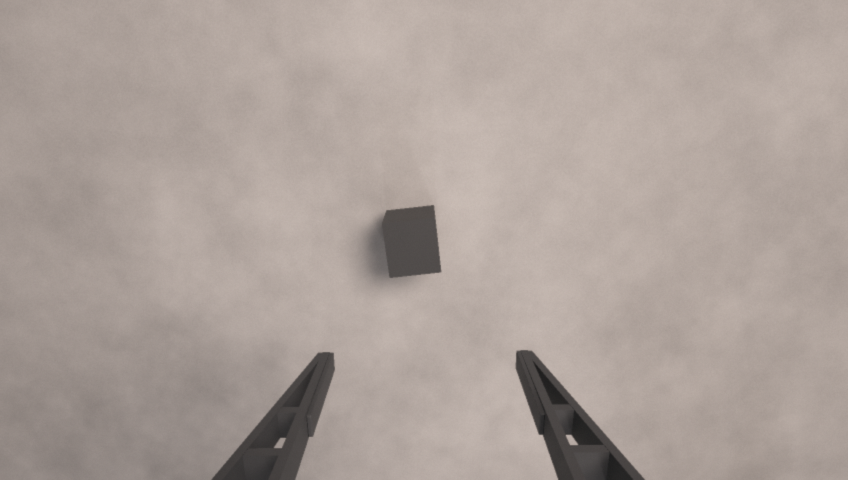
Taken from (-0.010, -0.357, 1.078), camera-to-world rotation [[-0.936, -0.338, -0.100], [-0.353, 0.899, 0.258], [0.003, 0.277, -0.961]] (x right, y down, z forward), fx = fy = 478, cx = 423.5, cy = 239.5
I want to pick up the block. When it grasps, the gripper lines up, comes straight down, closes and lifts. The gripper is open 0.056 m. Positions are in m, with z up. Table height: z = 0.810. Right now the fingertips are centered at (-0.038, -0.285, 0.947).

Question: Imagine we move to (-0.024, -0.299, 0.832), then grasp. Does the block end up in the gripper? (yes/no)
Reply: yes
